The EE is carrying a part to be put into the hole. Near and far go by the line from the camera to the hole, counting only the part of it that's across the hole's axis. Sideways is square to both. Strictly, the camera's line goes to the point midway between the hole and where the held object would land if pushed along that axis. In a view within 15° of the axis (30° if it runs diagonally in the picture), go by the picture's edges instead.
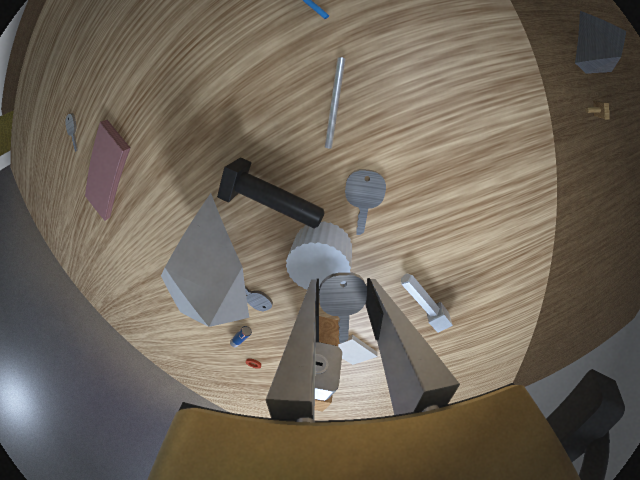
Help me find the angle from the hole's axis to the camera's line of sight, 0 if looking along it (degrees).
27.0 degrees
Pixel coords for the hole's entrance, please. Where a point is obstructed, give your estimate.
(317, 363)
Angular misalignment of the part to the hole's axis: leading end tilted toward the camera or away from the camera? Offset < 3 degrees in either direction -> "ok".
toward
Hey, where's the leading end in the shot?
(341, 341)
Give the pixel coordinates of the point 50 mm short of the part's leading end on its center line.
(343, 275)
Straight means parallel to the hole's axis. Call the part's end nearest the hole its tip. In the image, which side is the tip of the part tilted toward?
Right
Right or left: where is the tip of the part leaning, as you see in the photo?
right
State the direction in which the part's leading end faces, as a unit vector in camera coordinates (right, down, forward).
[0.02, 0.95, 0.31]
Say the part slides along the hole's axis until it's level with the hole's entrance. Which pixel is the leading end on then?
(326, 366)
